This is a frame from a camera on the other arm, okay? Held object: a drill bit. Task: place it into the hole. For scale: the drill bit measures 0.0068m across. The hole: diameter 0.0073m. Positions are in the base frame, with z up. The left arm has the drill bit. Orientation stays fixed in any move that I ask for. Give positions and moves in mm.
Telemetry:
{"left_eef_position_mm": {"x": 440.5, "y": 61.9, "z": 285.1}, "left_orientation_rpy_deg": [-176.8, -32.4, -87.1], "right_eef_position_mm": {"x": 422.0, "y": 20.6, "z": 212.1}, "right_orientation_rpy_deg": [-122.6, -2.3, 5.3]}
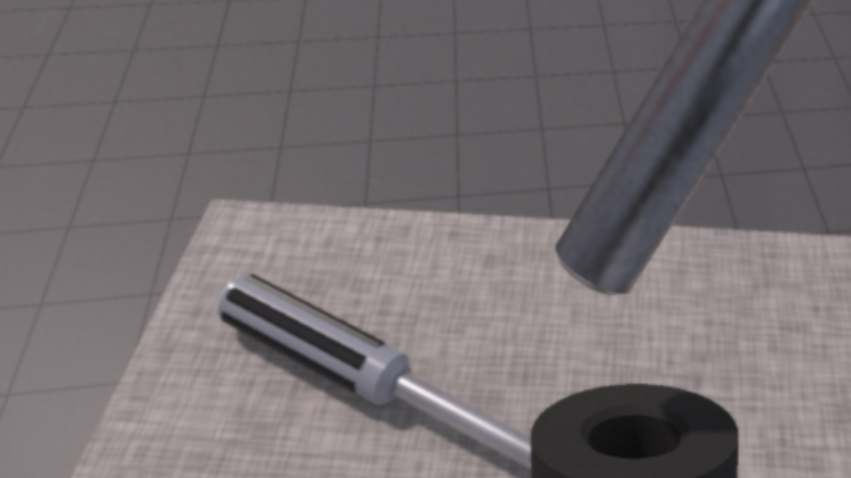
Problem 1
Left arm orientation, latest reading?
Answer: [-176.8, -32.4, -87.1]
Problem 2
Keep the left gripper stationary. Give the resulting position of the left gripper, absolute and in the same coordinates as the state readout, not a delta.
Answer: {"x": 440.5, "y": 61.9, "z": 285.1}
